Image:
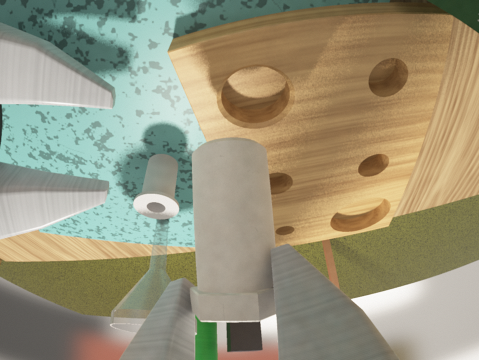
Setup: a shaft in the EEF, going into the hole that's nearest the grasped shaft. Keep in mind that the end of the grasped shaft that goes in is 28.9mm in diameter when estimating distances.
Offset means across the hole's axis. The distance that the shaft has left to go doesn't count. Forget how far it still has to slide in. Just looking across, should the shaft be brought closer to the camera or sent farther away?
closer
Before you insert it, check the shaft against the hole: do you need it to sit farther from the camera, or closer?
Closer
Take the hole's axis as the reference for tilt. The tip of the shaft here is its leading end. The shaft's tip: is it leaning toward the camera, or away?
toward
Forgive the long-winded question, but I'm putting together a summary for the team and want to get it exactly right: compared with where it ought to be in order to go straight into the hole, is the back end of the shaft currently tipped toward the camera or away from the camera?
Away
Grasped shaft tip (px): (229, 150)
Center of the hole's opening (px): (256, 99)
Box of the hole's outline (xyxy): [221, 68, 290, 125]
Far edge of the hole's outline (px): (257, 125)
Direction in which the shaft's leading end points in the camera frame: [-0.07, -0.97, 0.25]
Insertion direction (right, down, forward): [-0.05, -0.78, 0.62]
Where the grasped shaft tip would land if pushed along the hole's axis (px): (227, 107)
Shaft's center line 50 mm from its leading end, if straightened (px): (233, 276)
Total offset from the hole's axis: 13.6 mm
